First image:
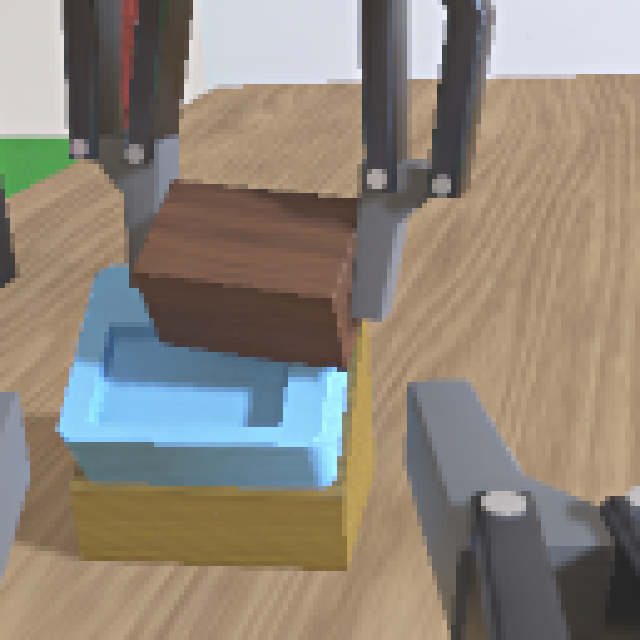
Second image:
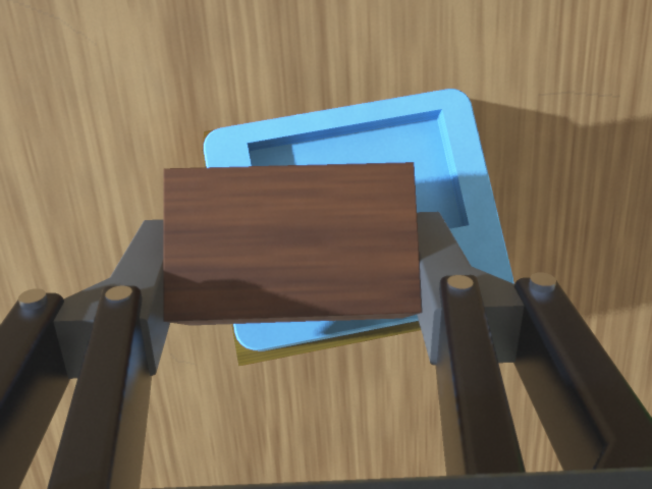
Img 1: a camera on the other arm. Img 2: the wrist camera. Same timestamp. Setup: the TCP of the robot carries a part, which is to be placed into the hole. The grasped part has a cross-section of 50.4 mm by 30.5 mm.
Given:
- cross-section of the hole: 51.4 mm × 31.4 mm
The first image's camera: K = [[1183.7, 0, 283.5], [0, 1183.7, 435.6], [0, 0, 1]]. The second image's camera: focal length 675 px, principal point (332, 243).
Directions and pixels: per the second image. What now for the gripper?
Roll the part 9 degrees anticlockwise, as seen from its rear end. Move the part 15.6 mm to the right and 19.9 mm toward the top of the picture. Then guide it straight in.
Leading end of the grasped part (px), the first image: (268, 311)
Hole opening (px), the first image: (191, 372)
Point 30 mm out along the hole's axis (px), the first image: (163, 303)
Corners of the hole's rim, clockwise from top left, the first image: (110, 324), (295, 323), (281, 426), (87, 422)
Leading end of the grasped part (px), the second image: (295, 258)
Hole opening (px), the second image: (357, 183)
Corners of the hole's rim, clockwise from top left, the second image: (246, 142), (442, 108), (469, 225), (268, 262)
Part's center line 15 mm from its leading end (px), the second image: (293, 250)
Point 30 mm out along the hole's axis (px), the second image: (368, 147)
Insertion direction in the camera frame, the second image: [-0.04, 0.17, 0.98]
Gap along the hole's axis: 4.3 mm
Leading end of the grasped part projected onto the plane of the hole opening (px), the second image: (295, 261)
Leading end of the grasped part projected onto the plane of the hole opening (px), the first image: (271, 321)
